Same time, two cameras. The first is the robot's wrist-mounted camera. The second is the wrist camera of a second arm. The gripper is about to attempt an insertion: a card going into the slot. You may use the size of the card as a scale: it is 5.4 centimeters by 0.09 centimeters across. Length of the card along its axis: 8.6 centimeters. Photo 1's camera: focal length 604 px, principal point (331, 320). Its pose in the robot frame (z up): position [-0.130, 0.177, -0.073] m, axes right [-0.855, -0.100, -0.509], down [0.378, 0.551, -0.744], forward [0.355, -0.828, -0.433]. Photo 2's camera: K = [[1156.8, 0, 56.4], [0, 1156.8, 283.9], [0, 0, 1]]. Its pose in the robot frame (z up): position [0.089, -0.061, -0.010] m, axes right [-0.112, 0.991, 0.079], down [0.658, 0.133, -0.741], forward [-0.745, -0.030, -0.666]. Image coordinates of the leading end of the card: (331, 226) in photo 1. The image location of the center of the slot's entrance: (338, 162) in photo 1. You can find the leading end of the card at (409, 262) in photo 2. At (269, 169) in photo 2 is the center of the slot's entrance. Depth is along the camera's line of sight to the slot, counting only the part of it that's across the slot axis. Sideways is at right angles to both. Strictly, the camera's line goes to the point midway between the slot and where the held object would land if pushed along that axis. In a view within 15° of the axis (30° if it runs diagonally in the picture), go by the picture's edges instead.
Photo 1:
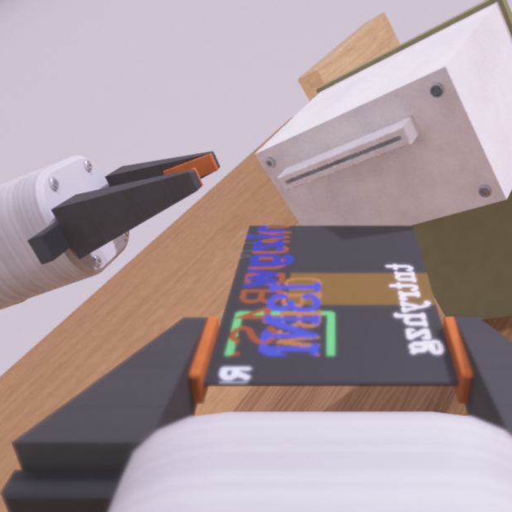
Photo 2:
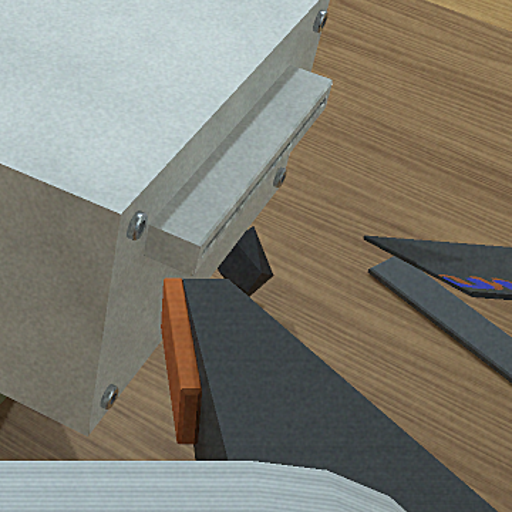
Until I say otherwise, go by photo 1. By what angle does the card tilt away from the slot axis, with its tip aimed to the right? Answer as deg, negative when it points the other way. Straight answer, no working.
-13
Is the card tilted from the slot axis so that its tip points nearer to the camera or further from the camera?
further
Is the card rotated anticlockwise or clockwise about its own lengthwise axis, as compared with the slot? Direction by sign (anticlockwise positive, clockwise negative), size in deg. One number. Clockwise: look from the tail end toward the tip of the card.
-31
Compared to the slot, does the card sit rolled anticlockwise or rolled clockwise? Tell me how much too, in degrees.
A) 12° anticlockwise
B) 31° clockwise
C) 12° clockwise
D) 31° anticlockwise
B
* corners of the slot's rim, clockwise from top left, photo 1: (286, 180), (397, 136), (399, 140), (288, 184)
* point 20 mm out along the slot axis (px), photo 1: (312, 191)
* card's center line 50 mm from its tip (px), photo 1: (331, 300)
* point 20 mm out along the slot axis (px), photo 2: (380, 212)
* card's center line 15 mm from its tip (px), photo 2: (493, 268)
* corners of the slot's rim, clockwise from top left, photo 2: (324, 99), (322, 105), (204, 253), (206, 246)
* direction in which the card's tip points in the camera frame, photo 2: [-1.00, -0.08, -0.06]
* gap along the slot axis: 26.9 mm
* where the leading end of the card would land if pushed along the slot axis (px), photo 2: (267, 205)
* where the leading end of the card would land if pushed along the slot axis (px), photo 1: (363, 184)
